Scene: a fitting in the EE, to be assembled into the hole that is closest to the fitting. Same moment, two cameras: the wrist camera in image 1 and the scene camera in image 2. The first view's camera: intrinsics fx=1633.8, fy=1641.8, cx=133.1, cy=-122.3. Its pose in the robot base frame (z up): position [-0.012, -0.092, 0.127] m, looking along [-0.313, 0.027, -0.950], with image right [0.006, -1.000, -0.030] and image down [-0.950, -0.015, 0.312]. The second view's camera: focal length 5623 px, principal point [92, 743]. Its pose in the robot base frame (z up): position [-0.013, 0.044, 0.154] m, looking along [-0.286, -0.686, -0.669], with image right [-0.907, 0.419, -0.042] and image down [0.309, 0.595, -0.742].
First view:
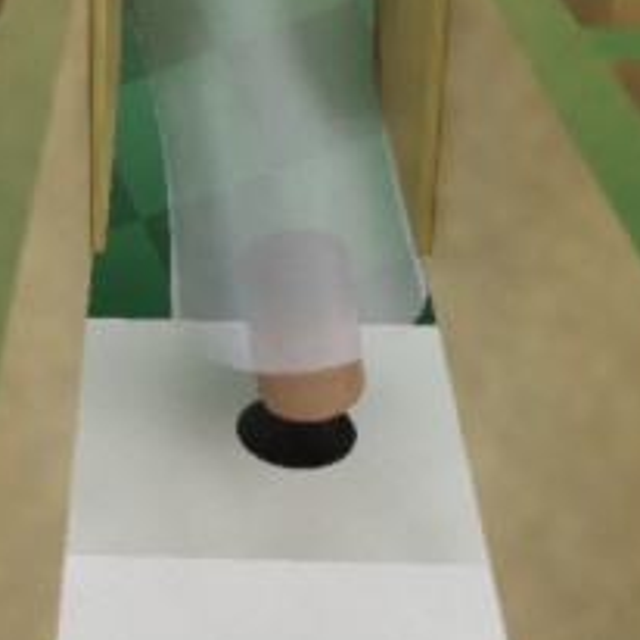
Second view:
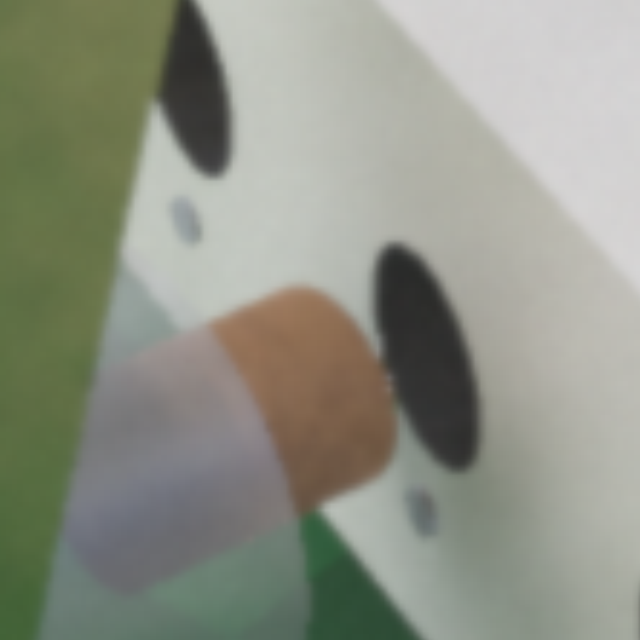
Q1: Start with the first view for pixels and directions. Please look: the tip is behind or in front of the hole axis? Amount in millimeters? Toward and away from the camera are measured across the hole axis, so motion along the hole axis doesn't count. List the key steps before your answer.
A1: The first view: tip at [312, 388], hole at [296, 430]
The second view: tip at [336, 380], hole at [425, 357]
Let g be the gap along the axis, d the offset away from the first view's camera, and s the offset to the right in the first view
s ≈ 1.0 mm
In the first view it looks 3.0 mm out along the axis: 0.8 g + 0.6 d = 3.0
In the second view it looks -0.2 mm across the axis (down is positive): 0.68 d - 0.73 s = -0.2
Solving: g = 3.2 mm, d = 0.8 mm
Final answer: 0.8 mm behind
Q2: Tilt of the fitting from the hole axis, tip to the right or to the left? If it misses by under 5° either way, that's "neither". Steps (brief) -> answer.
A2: Tip at [312, 388]
20 mm back along its center line: [276, 145]
If it were straight, that would be at [323, 142]
The difference has a component of 47.4 px to the left
At about 14.42 px/mm, that's 47.4 / 14.42 = 3.3 mm
Its back end leans asin(3.3 / 20) = 9° that way, so its tip points to the right
Final answer: right
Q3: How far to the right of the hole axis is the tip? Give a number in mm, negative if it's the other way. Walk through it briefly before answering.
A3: Tip at [312, 388], hole at [296, 430]
Gap along the axis ≈ 3.1 mm
Pushed straight in, it lands at [310, 424]
Its miss has a component of 13.9 px to the right
Scale that way ≈ 13.63 px/mm
Offset = 13.9 / 13.63 = 1.0 mm
Final answer: 1.0
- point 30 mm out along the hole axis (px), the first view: [312, 55]
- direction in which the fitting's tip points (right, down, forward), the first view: [0.16, 0.94, 0.30]
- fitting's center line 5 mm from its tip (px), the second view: [226, 432]
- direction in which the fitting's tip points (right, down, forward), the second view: [0.83, -0.40, 0.40]
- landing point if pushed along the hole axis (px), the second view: [412, 356]
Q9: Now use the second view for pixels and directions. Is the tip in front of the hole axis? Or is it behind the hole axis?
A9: behind
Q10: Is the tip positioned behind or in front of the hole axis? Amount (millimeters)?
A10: 1.3 mm behind
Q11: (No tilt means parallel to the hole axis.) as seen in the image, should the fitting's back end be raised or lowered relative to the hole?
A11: it should be raised.
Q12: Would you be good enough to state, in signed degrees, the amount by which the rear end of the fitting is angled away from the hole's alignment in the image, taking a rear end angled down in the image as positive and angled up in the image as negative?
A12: +6°
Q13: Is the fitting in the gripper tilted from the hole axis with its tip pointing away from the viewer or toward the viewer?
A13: away
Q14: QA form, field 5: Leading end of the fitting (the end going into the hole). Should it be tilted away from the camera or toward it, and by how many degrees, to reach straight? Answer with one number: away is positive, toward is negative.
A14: -7°
